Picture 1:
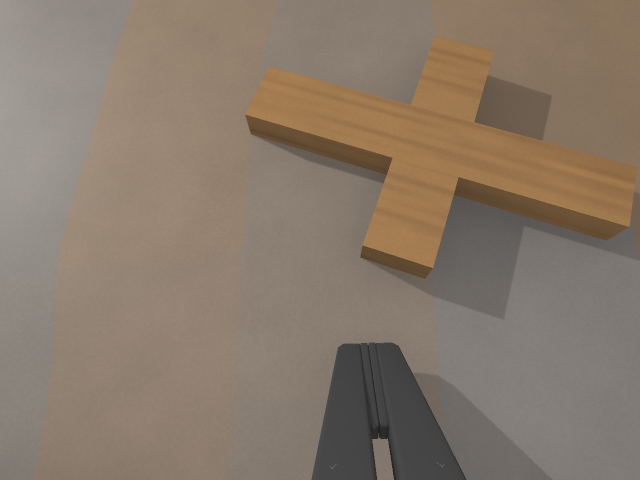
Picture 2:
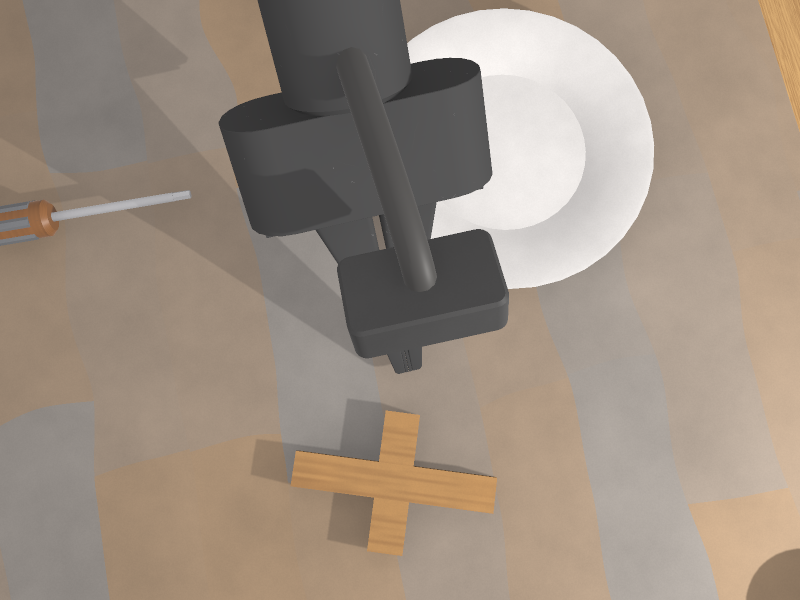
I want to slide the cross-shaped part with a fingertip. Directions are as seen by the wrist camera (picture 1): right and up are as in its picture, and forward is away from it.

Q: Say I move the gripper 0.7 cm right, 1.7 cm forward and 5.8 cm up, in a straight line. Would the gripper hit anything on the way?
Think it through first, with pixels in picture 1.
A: Path of the gripper's tip: [367, 348] to [383, 145]
Height above the table: 0.5 cm to 1.0 cm
After 2.4 cm, a finger hits the cross-shaped part at [397, 258].
Answer: Yes.

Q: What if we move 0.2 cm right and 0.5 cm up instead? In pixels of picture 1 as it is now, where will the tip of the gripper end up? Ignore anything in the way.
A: [374, 328]

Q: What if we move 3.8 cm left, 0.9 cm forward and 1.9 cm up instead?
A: [230, 273]

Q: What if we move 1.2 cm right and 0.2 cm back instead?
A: [413, 350]

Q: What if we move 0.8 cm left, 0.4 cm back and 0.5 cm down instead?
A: [336, 370]

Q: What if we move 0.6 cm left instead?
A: [344, 348]
